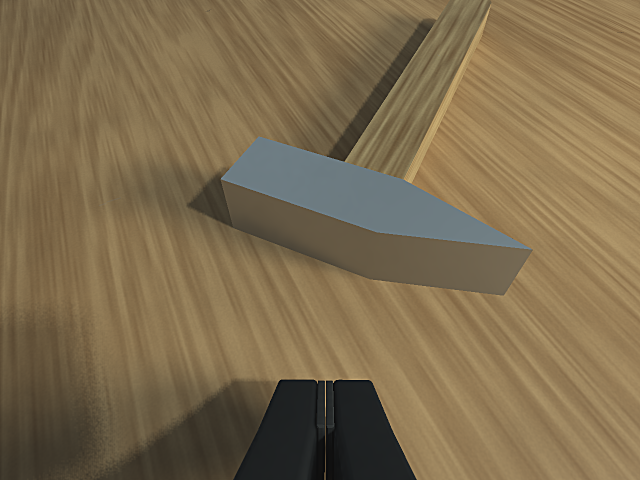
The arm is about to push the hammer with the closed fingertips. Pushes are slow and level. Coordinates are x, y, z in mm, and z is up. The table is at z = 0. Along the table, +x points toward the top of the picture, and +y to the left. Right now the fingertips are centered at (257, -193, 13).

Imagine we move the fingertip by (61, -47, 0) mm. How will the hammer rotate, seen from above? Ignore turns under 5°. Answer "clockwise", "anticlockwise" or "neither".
anticlockwise

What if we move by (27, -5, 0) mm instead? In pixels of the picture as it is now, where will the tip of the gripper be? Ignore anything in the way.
(342, 318)

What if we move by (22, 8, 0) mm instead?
(294, 334)

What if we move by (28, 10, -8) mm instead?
(290, 328)

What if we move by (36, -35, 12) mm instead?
(452, 264)
